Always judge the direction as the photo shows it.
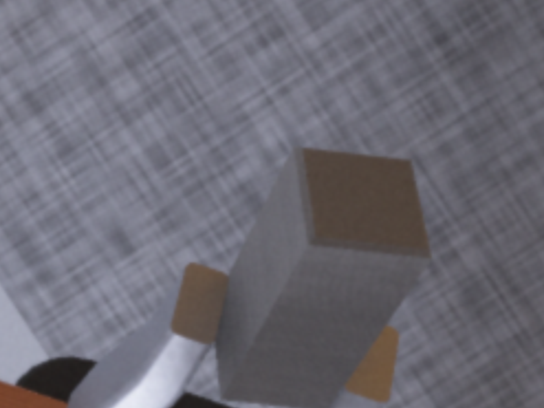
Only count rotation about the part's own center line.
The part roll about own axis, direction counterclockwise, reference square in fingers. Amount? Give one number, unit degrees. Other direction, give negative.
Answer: 14.8
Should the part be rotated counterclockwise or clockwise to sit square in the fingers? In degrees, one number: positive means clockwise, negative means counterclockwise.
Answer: 14.8
